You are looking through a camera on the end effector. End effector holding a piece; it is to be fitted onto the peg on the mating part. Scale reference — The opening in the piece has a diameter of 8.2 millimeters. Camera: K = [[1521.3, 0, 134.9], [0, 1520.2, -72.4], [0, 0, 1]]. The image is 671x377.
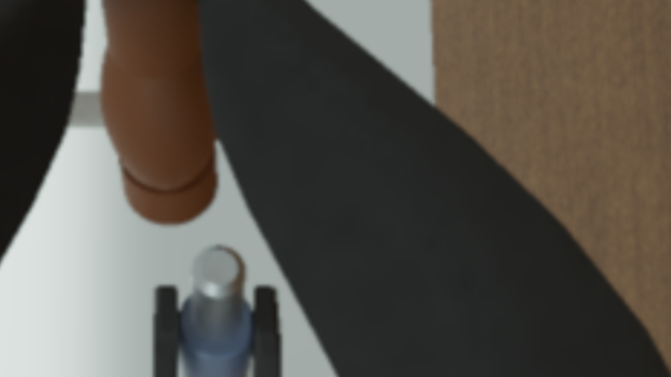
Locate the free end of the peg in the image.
[219, 267]

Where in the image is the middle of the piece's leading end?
[170, 183]

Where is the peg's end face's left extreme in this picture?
[200, 267]

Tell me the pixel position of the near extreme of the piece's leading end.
[169, 227]

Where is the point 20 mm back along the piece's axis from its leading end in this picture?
[161, 99]

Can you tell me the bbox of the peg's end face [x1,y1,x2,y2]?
[200, 250, 237, 285]

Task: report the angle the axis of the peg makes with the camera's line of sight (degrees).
21

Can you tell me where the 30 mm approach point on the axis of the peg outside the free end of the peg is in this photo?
[223, 178]

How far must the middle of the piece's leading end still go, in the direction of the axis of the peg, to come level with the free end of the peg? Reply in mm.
27.0 mm

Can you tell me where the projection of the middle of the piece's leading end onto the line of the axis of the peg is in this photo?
[223, 188]

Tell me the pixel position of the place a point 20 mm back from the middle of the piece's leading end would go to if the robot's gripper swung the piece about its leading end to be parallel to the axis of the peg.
[169, 111]

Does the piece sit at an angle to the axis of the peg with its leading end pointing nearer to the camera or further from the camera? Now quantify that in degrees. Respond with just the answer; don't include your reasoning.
4° nearer

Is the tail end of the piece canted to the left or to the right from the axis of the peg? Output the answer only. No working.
left

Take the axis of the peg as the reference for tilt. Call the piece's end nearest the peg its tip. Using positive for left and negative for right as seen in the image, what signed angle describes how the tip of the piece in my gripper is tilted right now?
-3°
